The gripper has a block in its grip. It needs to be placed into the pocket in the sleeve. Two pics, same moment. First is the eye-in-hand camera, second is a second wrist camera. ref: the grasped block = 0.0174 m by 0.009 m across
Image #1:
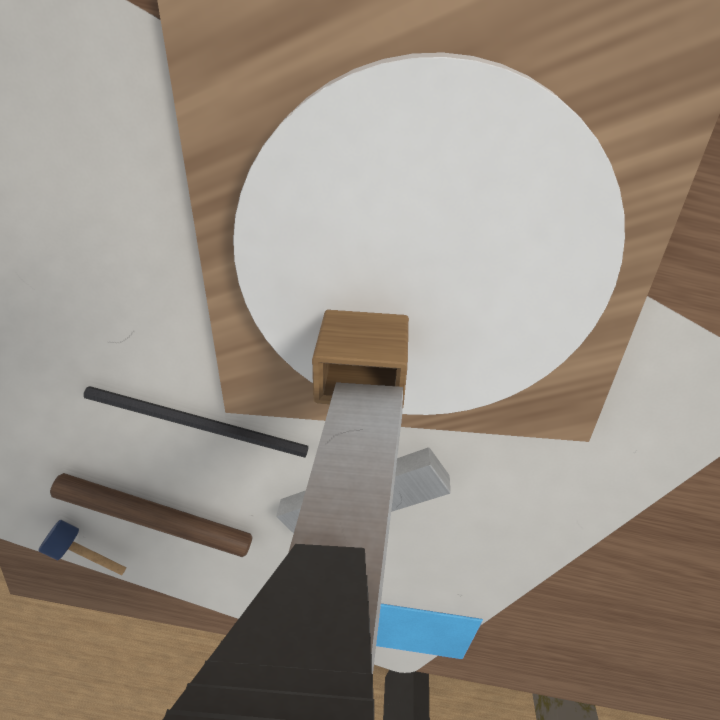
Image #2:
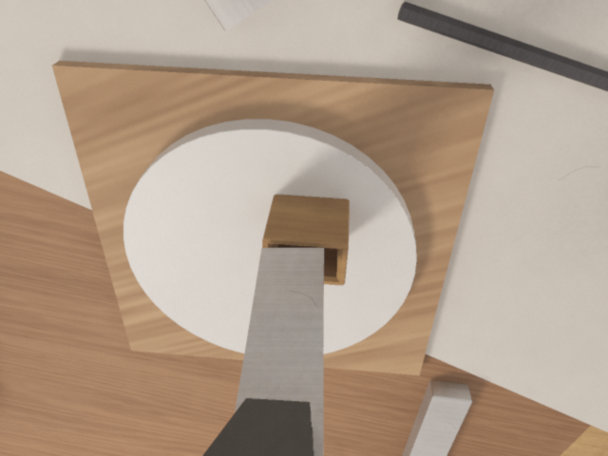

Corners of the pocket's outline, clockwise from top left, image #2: (271, 246), (338, 251), (336, 279), (271, 274)
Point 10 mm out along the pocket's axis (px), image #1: (355, 409)
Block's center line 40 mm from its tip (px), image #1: (345, 523)
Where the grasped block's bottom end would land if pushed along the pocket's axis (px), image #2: (293, 255)

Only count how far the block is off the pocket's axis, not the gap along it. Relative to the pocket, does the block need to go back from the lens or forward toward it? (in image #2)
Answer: Back from the lens, 2.3 mm.

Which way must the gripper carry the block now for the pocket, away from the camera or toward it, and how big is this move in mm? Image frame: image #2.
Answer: Away from the camera, 2.3 mm.
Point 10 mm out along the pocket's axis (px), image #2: (301, 286)
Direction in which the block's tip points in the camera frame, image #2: [0.03, -0.60, 0.80]

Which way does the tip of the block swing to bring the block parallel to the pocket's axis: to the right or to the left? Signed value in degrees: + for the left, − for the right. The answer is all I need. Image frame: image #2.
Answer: -3.0

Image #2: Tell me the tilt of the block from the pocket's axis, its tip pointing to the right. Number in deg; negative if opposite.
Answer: -3.0
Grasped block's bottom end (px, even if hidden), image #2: (293, 259)
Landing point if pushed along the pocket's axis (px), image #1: (370, 392)
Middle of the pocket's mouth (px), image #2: (304, 263)
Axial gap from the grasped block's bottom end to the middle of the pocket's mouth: 1.7 mm
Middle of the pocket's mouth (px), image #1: (358, 384)

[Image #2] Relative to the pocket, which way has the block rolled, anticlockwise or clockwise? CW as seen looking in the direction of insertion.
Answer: Anticlockwise

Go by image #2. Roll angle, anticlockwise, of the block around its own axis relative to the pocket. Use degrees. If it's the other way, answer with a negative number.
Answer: 3.0
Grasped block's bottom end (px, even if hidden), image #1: (369, 397)

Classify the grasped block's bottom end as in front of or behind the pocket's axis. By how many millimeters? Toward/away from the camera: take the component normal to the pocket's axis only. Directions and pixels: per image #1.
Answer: Behind, 2.4 mm

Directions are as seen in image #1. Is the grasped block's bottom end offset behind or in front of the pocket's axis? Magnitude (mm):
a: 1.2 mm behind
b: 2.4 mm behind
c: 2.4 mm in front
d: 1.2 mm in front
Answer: b
